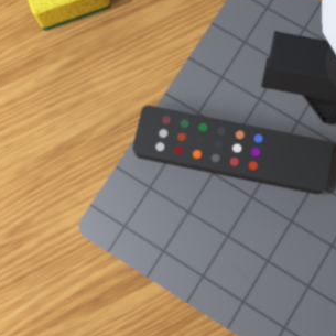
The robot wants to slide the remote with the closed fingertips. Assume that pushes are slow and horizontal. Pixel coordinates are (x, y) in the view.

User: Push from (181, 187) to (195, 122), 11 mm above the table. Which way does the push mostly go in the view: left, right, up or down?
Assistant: up

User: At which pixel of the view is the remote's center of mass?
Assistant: (232, 149)

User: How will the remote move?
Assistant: It slides, and turns clockwise by about 25° (seen from above).
